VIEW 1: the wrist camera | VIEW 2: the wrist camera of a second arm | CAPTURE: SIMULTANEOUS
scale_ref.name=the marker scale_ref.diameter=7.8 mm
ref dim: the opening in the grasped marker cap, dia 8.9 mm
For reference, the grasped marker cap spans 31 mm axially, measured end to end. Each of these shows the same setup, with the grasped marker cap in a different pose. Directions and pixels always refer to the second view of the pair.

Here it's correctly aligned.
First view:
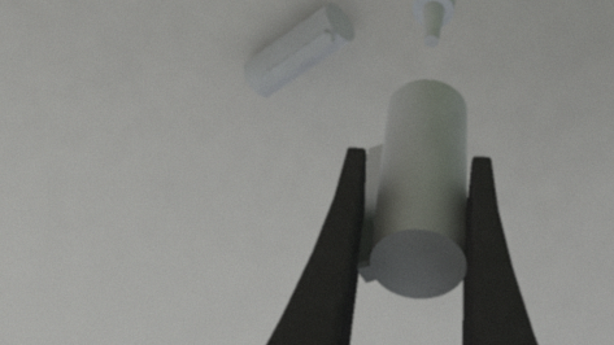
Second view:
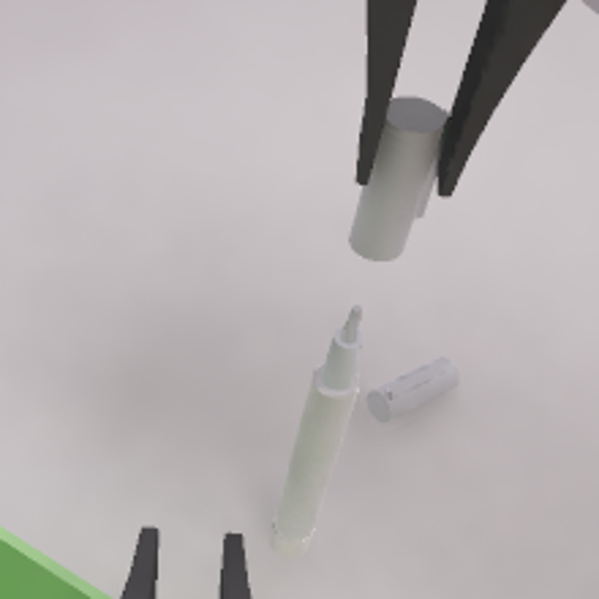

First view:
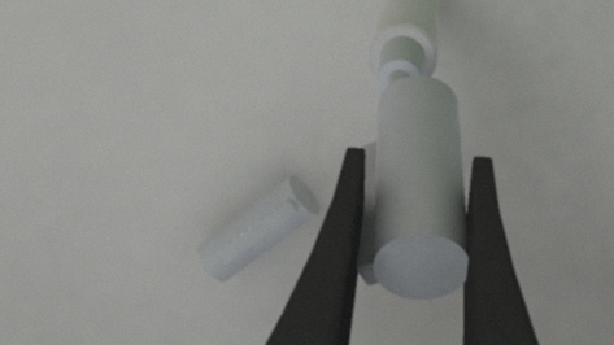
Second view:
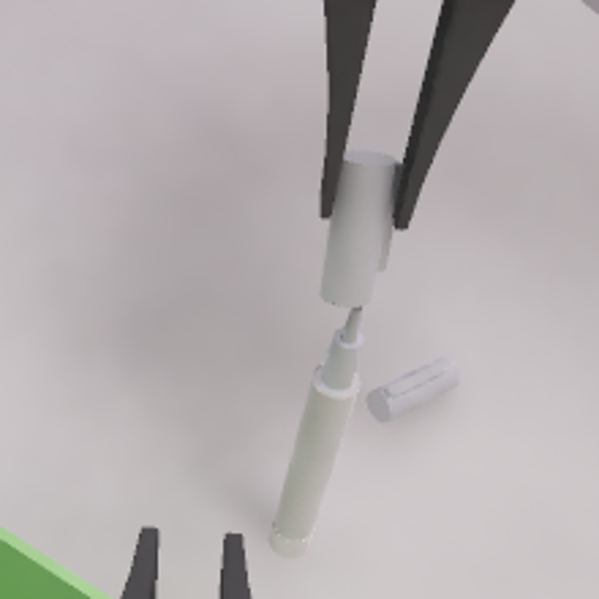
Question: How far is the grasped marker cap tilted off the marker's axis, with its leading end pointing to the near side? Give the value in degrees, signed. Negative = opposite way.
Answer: +21
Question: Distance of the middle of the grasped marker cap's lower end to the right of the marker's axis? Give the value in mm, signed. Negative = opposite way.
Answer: -3.2
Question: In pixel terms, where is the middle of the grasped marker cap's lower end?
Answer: (345, 297)
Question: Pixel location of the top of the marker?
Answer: (357, 308)

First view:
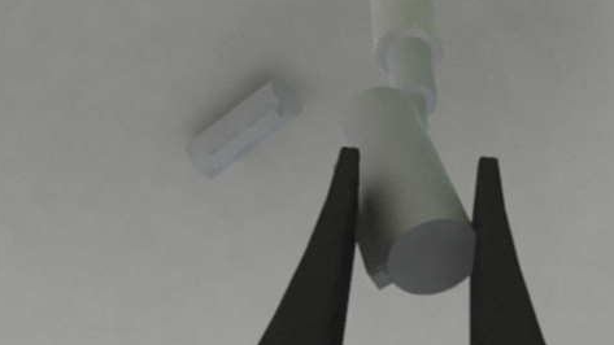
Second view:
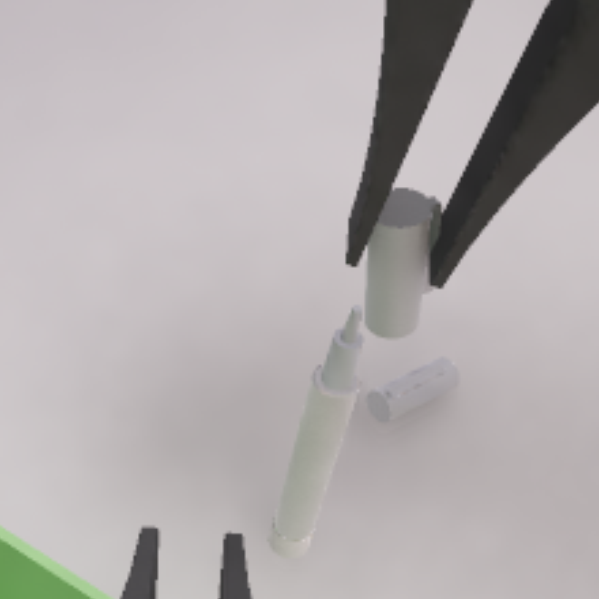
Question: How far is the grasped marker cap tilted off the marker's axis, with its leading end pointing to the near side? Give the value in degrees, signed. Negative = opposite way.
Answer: -4
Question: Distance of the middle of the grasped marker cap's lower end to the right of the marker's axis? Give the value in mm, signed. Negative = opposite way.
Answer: +7.9
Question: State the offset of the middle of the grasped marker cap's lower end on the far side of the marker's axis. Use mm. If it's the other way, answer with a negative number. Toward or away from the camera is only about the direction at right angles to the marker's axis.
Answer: -5.1
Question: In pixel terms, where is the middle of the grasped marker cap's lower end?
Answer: (391, 320)
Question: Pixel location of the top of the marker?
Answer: (357, 308)

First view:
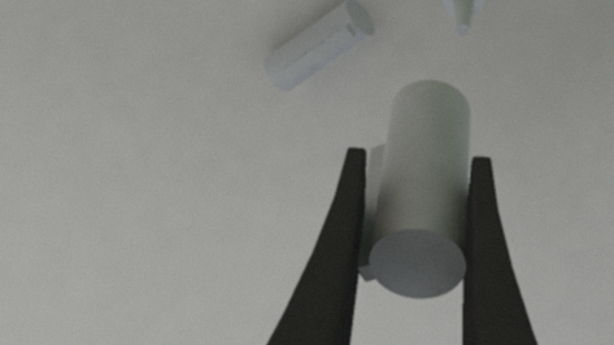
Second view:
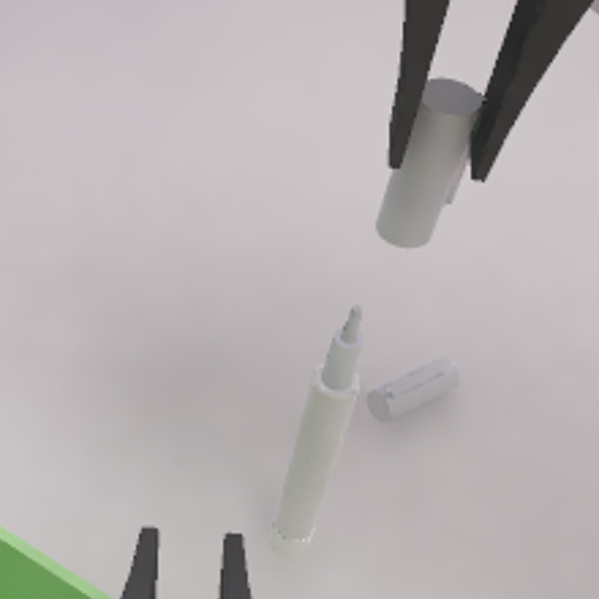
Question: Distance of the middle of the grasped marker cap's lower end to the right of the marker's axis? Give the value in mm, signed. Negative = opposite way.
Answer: +4.5
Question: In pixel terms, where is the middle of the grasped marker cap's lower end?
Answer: (403, 230)
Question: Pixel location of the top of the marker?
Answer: (357, 308)
